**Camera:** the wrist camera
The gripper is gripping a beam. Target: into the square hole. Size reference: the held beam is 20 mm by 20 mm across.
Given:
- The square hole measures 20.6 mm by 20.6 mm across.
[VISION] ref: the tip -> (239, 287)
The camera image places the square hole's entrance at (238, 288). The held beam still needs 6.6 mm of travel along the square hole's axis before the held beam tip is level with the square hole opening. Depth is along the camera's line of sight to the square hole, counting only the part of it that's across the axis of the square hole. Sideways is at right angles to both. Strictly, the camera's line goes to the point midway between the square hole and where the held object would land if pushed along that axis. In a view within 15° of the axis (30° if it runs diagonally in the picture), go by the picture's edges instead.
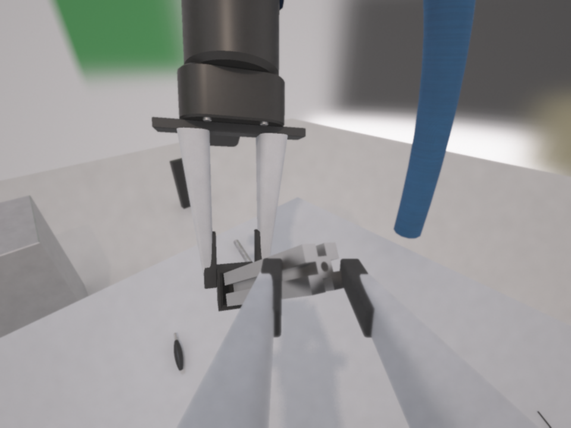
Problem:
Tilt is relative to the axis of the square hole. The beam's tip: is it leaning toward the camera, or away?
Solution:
away

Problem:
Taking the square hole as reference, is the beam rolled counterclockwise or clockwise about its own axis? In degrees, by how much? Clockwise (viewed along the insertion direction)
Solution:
0 deg

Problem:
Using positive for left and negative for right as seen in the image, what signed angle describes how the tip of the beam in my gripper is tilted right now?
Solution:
26°

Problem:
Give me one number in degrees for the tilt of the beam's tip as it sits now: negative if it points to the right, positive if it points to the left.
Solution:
+26°

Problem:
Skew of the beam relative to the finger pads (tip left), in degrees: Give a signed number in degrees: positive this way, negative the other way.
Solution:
35

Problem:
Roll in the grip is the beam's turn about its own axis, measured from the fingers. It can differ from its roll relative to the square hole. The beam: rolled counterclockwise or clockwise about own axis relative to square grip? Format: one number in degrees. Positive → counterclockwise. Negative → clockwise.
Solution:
13

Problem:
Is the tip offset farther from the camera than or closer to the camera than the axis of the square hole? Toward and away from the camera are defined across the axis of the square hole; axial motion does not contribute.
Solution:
closer

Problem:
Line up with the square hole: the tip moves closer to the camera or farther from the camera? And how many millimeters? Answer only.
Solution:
farther, 3 mm
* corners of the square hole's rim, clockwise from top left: (222, 274), (253, 271), (254, 302), (223, 306)
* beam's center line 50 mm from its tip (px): (284, 276)
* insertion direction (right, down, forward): [-0.29, 0.01, 0.96]
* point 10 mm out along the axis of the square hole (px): (240, 293)
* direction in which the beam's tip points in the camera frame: [-0.58, 0.32, 0.75]
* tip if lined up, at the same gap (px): (239, 291)
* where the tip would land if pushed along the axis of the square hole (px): (238, 284)
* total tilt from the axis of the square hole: 27 deg
